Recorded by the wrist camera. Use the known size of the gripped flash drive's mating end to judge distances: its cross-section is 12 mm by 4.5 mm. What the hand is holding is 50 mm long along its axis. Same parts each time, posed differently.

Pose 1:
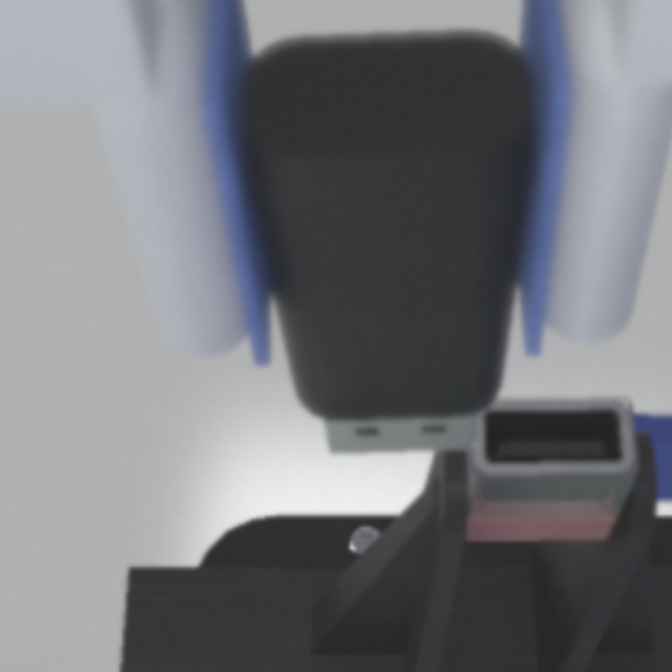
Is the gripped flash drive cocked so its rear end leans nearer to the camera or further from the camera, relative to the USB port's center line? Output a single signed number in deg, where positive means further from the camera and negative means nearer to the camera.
0
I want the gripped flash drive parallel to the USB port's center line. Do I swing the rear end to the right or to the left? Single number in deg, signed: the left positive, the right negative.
0
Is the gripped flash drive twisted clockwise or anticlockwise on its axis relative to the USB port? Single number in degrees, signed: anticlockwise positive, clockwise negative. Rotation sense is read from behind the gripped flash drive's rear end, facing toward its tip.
2

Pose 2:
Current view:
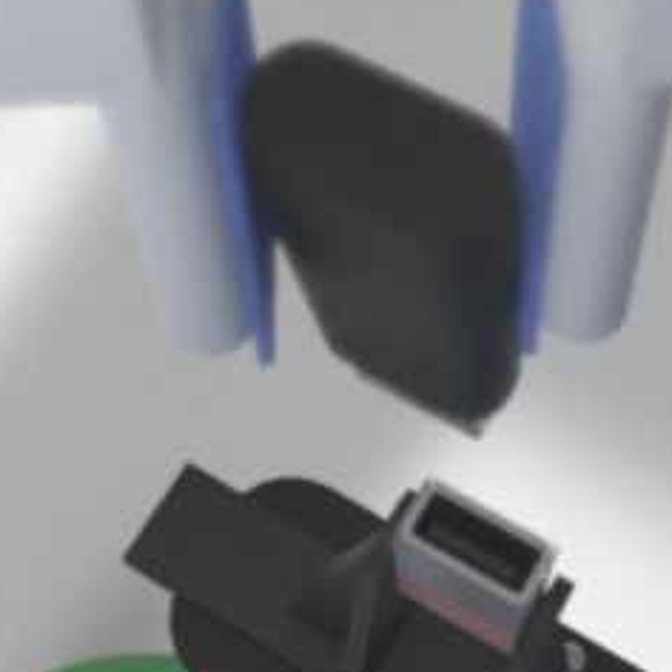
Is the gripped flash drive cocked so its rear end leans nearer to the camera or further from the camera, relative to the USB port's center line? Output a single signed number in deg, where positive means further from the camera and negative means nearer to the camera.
-7
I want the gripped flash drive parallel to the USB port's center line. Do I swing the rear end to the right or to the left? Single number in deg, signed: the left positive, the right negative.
-3
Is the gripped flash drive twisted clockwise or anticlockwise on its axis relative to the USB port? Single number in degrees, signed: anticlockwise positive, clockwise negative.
1

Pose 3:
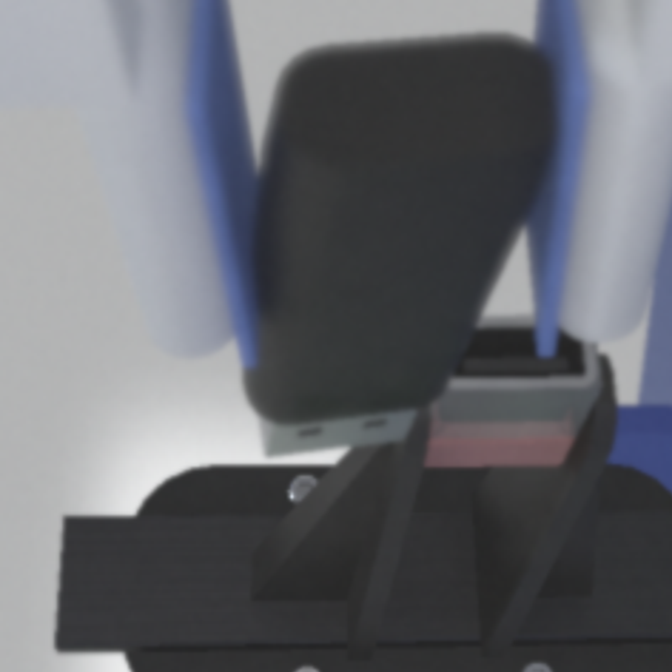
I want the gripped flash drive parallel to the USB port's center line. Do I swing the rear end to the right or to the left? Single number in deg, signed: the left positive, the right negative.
5
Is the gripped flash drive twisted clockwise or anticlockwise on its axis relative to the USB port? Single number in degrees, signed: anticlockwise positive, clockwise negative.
9

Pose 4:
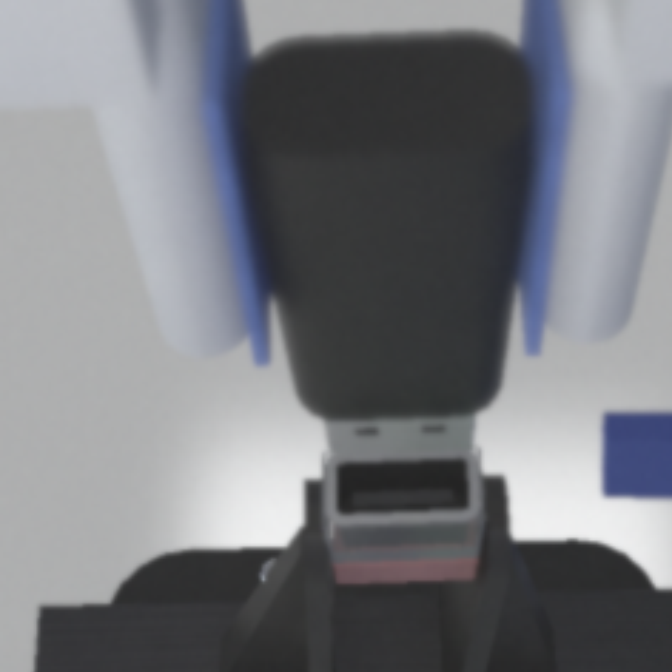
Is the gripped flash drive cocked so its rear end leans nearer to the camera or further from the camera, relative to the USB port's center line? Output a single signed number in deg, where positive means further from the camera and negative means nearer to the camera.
0
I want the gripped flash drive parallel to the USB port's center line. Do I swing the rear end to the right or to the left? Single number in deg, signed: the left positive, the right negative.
0
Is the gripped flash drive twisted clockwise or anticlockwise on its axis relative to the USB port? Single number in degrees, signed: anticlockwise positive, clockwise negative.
0
